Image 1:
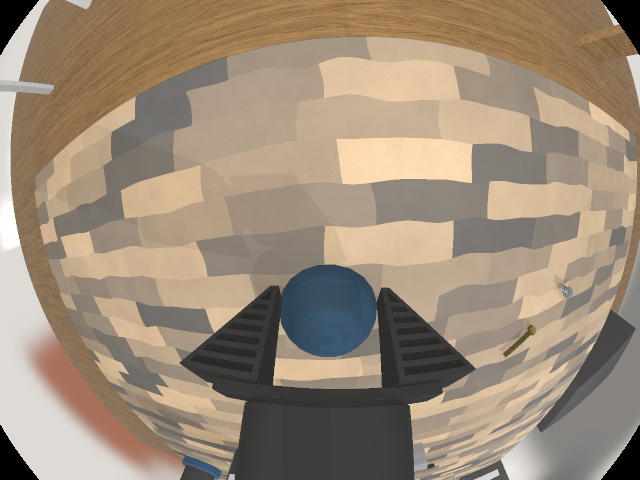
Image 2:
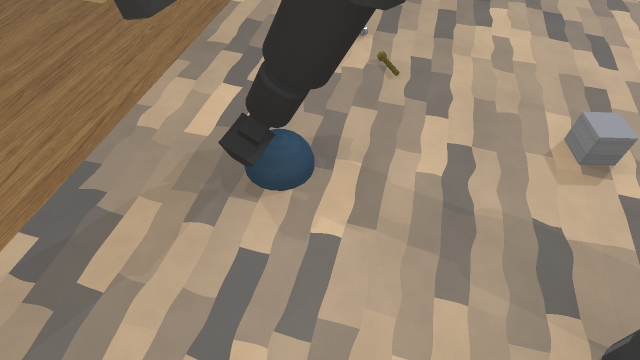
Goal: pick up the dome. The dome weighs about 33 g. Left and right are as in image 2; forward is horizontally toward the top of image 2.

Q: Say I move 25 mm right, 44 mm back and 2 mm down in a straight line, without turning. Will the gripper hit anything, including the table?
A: Yes.
